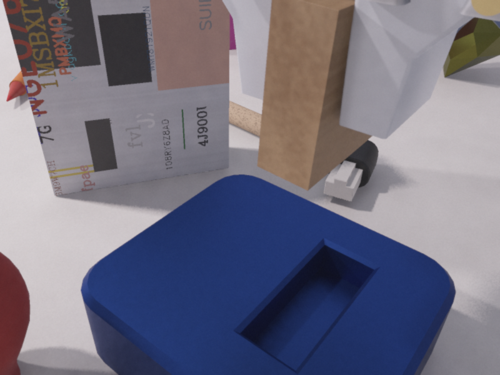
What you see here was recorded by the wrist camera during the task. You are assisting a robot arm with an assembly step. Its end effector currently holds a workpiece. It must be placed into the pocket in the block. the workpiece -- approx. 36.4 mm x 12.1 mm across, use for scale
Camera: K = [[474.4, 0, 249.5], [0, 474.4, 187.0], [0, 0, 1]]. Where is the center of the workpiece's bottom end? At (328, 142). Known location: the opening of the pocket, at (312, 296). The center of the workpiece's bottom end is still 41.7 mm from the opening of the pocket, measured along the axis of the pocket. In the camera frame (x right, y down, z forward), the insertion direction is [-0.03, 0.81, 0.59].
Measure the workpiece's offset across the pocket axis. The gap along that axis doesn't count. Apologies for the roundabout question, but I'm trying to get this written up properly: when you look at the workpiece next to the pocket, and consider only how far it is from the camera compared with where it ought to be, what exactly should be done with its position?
Move it closer to the camera

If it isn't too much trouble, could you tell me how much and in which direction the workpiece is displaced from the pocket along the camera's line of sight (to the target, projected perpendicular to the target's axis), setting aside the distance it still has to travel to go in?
7.2 mm away from the camera

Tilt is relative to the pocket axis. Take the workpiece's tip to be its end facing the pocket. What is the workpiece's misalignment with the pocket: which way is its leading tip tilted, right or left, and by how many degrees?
Left, 2.0 degrees

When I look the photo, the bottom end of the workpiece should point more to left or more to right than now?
right

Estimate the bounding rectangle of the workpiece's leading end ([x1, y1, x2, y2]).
[257, 106, 388, 191]

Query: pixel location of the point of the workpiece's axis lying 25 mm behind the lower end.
(349, 29)

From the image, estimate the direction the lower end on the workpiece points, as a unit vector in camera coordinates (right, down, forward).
[-0.06, 0.80, 0.60]

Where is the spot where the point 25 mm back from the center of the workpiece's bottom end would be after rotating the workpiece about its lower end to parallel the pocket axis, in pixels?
(345, 28)

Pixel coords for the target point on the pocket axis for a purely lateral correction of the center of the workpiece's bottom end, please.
(334, 161)

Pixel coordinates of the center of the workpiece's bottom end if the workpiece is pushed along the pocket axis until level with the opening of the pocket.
(308, 274)
